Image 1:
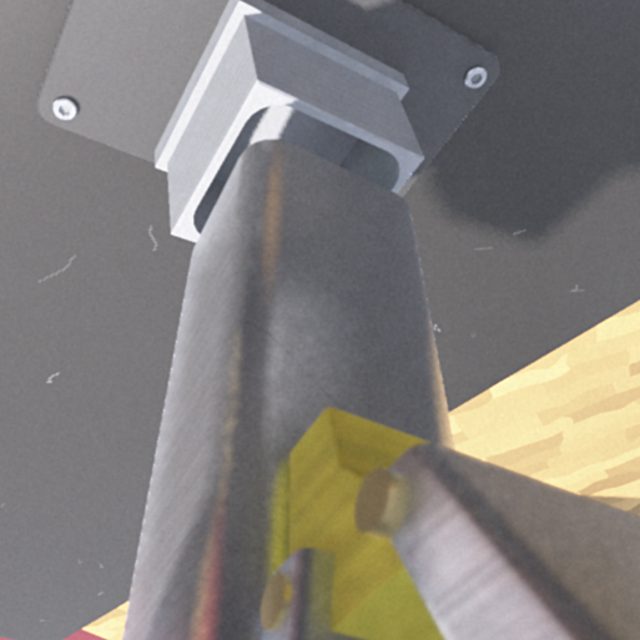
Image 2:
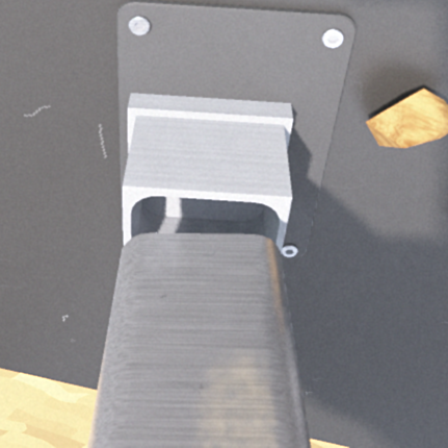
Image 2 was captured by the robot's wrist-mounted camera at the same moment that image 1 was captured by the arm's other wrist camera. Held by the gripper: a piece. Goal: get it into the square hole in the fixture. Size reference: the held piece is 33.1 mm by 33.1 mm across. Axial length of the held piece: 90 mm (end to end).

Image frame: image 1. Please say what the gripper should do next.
Tilt the piece's rear end 7° to the right and 8° away from the viewer, pivoting on its tip. Turn it 3° clockwise, as seen from its rear end. Move the piece 1.2 mm to the right and 0.9 mm away from the viewer. Then guide it straight in.
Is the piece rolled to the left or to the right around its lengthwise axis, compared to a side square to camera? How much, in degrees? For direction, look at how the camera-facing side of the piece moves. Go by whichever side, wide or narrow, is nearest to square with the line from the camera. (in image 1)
27° right
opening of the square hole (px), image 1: (295, 197)
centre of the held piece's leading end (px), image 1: (299, 240)
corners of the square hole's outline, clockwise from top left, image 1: (261, 93), (412, 162), (322, 279), (182, 231)
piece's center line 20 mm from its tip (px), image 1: (298, 310)
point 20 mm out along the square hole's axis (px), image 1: (311, 267)
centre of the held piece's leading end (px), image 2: (200, 295)
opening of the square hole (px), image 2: (202, 248)
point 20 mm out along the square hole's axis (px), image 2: (199, 329)
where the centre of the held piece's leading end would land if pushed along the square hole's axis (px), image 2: (202, 244)
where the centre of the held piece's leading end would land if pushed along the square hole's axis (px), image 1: (289, 195)
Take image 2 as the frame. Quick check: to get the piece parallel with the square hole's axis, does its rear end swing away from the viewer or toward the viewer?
away
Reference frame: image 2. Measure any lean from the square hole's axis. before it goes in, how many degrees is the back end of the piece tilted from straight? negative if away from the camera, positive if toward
+10°
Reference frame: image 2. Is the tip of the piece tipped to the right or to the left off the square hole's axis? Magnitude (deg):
1° left
